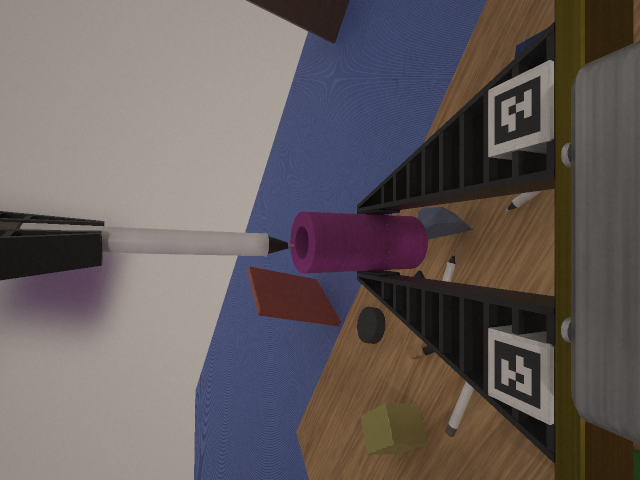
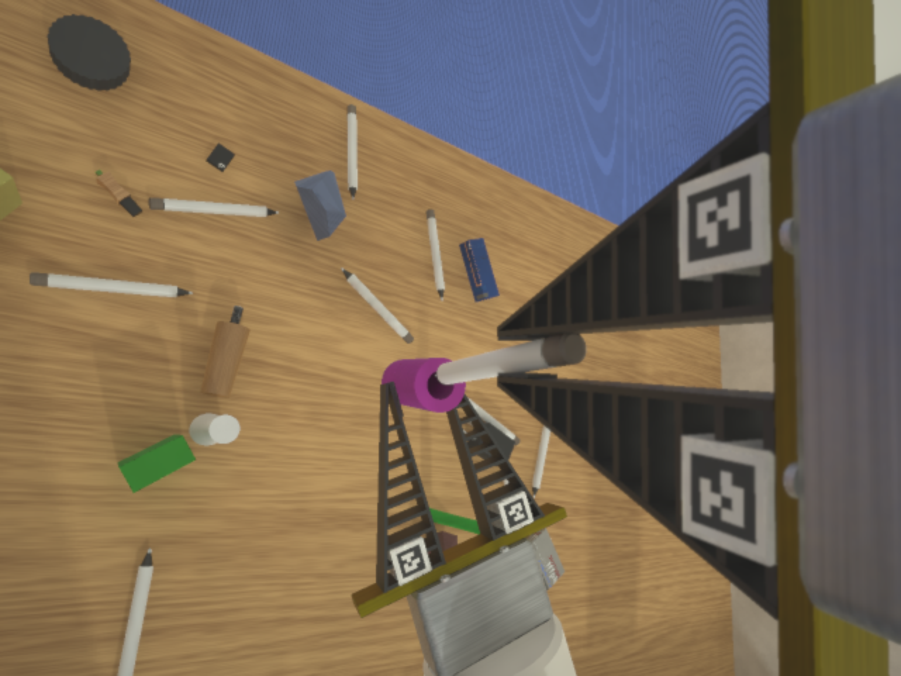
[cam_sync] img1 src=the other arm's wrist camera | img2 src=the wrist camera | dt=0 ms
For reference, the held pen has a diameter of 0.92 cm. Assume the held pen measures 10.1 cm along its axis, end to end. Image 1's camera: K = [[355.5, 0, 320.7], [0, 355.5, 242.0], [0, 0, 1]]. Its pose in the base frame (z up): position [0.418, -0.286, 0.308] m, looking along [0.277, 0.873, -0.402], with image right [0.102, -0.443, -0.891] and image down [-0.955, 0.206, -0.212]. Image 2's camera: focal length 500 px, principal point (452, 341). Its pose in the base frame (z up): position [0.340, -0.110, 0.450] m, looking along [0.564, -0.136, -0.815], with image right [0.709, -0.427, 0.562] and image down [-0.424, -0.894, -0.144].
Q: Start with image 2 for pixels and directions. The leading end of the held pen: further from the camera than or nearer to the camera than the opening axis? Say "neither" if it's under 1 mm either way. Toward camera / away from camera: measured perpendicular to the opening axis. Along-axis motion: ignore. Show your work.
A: Image 2: leading end at (436, 375), opening at (440, 385)
Image 1: leading end at (293, 245), opening at (301, 242)
Let g be the gap along the axis, d the offset away from image 2's camera, and s the offset downward in image 2
s ≈ -4.0 mm
In image 2 it looks -2.2 mm out along the axis: 0.37 g + 0.93 d + 0.02 s = -2.2
In image 1 it looks 3.3 mm out along the axis: 0.92 g - 0.14 d - 0.38 s = 3.3
Solving: g = 1.5 mm, d = -2.9 mm
=> nearer
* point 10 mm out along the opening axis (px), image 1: (278, 242)
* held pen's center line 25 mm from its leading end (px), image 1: (232, 243)
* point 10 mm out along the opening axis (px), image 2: (449, 385)
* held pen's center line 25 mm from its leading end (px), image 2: (459, 371)
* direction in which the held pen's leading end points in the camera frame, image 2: [-0.40, 0.14, 0.90]
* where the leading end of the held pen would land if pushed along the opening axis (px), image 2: (435, 375)
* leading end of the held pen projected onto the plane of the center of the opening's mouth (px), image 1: (297, 245)

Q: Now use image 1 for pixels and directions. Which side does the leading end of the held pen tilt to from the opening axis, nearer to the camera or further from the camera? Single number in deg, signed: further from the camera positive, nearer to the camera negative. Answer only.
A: -5
